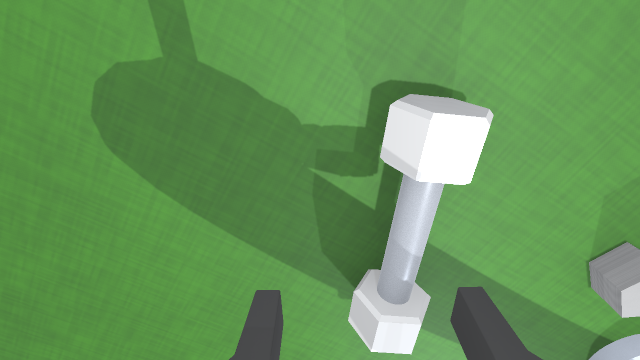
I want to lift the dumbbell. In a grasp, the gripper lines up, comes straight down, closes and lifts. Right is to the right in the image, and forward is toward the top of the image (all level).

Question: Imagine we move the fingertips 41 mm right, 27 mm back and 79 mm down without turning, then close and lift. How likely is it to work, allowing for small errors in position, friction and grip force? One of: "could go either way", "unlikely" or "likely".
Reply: unlikely
